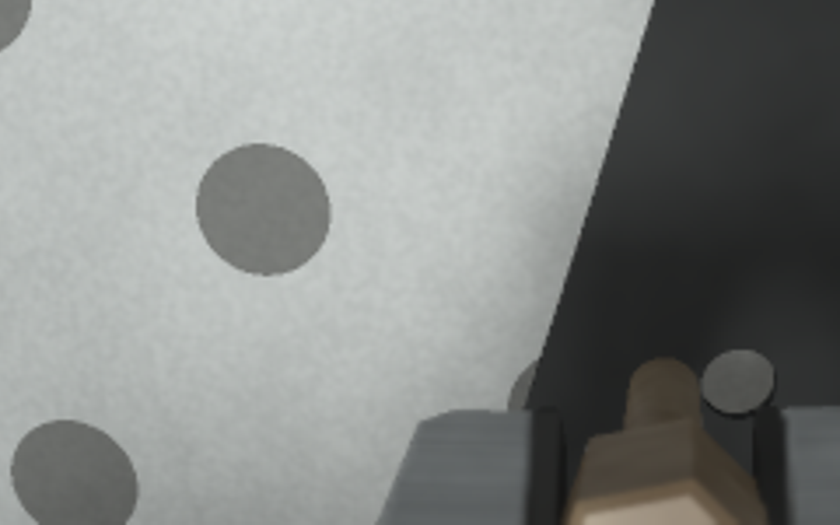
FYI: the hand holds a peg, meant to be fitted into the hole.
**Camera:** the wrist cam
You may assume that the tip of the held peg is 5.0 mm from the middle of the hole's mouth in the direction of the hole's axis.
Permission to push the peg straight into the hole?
No. Swing the peg's back end 3° right and 3° to the far side, pivoting on its tip. Move the peg 4.4 mm right and 2.6 mm to the far side. Then push it straight in.
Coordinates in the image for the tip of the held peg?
x=664, y=390
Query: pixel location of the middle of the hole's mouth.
x=739, y=384
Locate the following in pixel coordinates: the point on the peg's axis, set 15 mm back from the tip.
x=662, y=454
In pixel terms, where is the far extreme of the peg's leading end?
x=674, y=421
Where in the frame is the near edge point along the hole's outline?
x=728, y=351
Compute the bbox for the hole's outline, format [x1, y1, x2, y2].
[701, 349, 777, 419]
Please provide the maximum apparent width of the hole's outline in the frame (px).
76
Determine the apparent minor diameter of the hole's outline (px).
69
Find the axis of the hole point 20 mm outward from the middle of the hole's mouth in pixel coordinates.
x=781, y=480
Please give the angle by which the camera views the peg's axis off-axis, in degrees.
13
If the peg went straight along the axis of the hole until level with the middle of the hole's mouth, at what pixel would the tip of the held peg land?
x=659, y=370
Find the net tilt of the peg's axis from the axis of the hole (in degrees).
5
